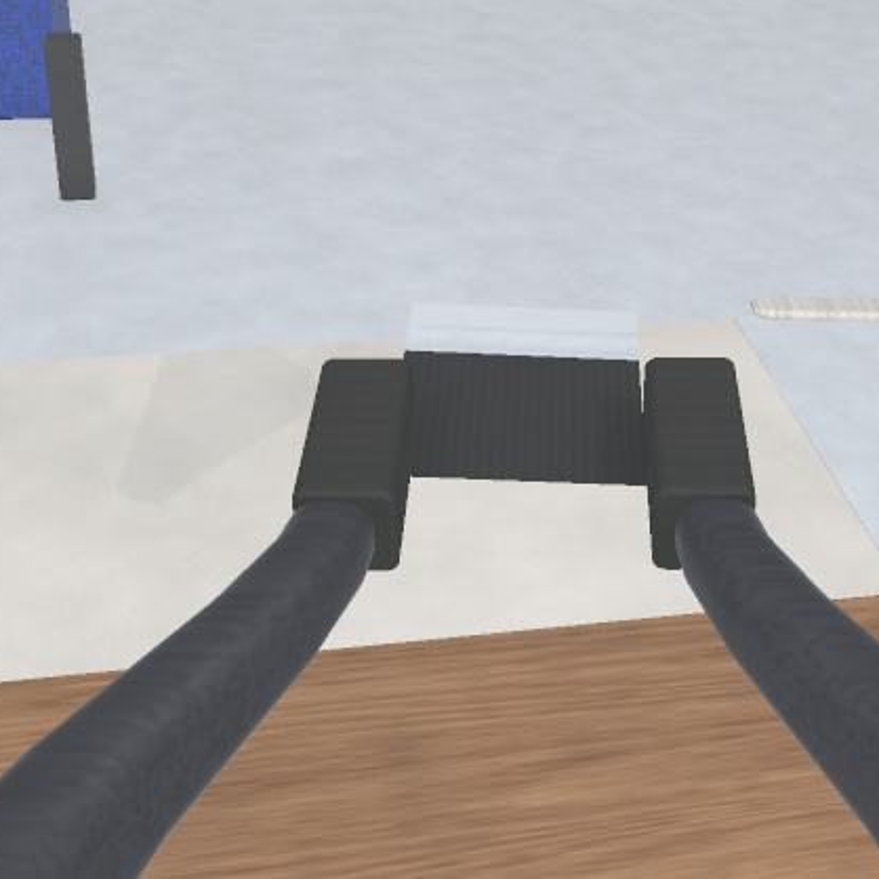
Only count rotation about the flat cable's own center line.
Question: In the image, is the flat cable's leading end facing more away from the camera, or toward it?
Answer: away

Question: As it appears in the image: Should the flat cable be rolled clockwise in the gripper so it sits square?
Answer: no

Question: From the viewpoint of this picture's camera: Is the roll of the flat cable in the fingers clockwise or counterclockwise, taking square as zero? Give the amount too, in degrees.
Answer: clockwise, 3 deg
